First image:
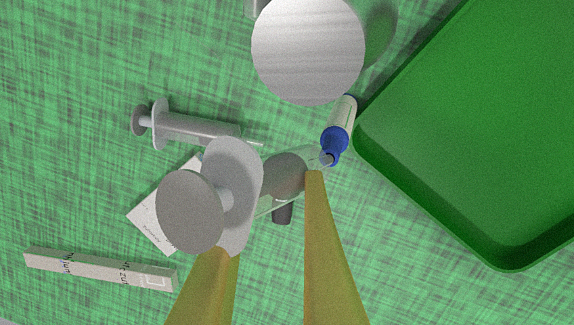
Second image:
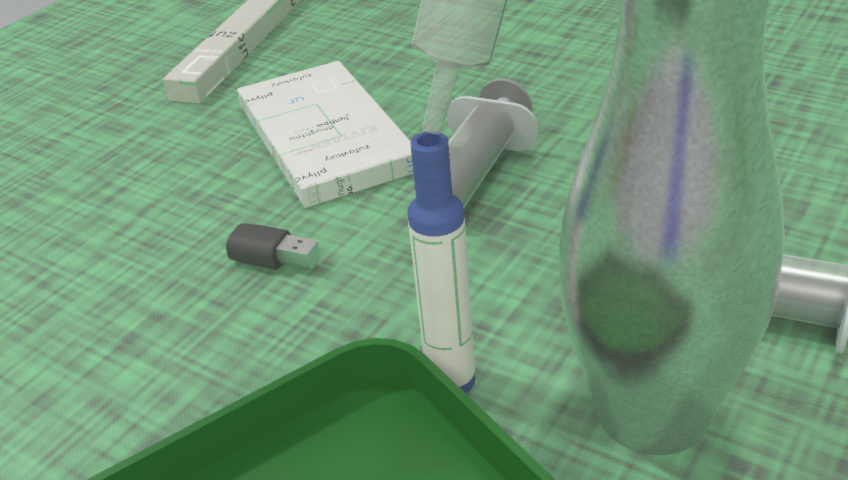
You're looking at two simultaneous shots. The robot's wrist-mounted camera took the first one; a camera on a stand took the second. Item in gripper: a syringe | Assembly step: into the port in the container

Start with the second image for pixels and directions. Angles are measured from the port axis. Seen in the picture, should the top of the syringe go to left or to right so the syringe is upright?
left

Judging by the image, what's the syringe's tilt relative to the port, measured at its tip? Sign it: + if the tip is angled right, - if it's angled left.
-19°

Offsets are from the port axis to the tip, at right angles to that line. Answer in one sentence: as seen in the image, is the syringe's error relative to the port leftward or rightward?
Its error is rightward.

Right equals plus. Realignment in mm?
-1 mm

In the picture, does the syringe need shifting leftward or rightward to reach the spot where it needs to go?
It needs shifting leftward.

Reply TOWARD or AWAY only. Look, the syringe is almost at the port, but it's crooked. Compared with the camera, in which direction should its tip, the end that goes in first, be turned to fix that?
AWAY

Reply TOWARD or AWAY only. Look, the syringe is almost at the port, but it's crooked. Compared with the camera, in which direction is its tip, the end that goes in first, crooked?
TOWARD

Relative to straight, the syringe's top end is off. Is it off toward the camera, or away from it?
away

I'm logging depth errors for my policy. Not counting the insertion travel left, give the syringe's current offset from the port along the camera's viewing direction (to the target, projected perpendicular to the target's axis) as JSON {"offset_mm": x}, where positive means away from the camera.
{"offset_mm": -1}
